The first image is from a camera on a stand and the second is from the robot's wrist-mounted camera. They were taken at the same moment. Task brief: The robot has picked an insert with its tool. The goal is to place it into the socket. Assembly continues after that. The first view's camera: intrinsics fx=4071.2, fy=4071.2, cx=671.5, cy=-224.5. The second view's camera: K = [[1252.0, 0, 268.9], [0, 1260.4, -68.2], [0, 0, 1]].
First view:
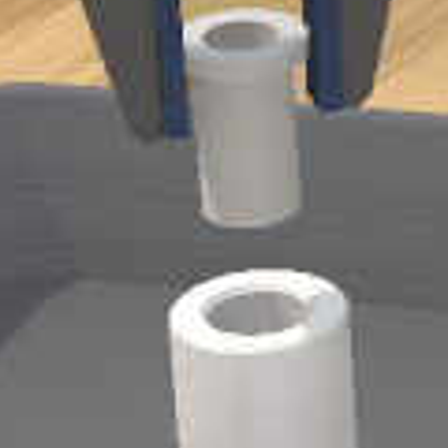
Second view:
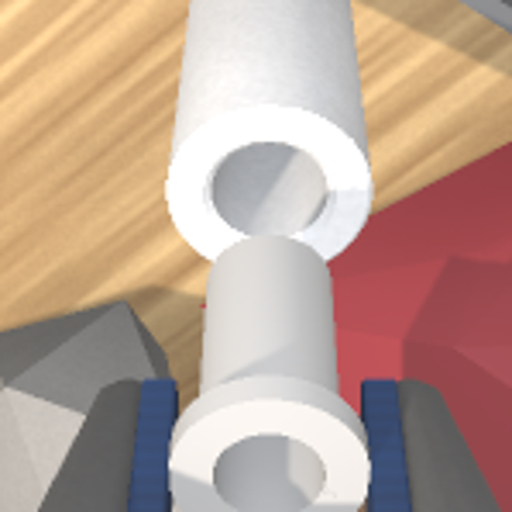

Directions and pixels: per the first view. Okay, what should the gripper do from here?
It's lined up and straight, so guide it straight in.
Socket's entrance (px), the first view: (258, 308)
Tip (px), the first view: (251, 206)
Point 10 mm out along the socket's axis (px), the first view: (252, 214)
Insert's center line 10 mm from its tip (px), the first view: (245, 110)
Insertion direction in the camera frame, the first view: [0.03, 0.94, 0.34]
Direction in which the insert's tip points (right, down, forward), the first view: [0.03, 0.94, 0.33]
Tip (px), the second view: (269, 284)
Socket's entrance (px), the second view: (269, 196)
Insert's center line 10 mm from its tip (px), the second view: (269, 384)
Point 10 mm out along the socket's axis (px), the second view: (269, 277)
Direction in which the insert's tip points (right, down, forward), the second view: [0.00, -0.42, 0.91]
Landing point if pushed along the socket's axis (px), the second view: (269, 196)
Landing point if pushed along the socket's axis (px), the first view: (258, 308)
